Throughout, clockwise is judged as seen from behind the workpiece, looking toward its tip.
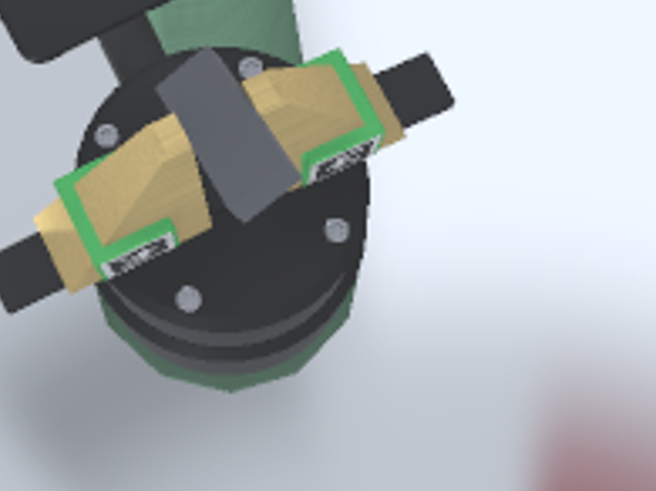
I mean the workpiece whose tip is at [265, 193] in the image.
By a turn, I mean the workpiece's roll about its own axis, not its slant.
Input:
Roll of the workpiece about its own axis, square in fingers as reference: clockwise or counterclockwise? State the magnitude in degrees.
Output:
Clockwise, 19.6°
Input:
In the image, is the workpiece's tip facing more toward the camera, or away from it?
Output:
Toward
